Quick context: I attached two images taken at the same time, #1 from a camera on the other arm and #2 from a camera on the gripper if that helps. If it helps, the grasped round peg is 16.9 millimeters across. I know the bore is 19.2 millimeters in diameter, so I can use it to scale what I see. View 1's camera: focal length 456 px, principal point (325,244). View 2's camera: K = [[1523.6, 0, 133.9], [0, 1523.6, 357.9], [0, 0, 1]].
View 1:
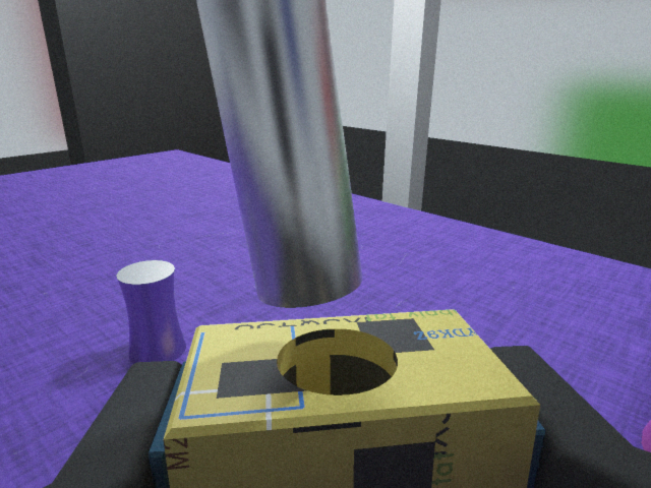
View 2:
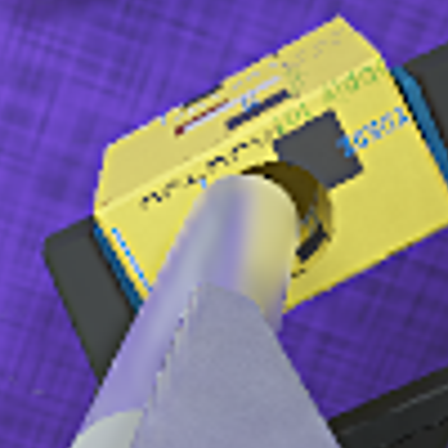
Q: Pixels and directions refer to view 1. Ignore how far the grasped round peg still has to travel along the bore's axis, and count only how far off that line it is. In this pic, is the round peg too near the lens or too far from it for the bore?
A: Too far
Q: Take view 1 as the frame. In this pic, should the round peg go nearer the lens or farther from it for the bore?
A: Nearer
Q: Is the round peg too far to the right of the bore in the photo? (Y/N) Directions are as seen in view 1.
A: N
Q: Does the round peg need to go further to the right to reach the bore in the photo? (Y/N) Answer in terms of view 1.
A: Y
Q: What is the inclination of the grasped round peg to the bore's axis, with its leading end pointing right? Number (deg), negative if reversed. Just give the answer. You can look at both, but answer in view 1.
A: 8
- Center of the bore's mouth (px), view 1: (337,357)
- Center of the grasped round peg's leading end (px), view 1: (310,284)
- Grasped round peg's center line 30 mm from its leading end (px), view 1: (276,87)
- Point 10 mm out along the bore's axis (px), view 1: (337,300)
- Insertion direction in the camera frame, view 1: [0.01, 0.95, 0.31]
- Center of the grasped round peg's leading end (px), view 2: (242,229)
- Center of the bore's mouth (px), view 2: (273,222)
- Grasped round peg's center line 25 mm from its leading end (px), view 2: (225,279)
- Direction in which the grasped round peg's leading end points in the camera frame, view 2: [0.16, -0.35, 0.92]
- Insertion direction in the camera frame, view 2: [0.02, -0.32, 0.95]
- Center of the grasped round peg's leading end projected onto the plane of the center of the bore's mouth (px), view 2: (239,212)
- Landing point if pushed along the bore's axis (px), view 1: (311,346)
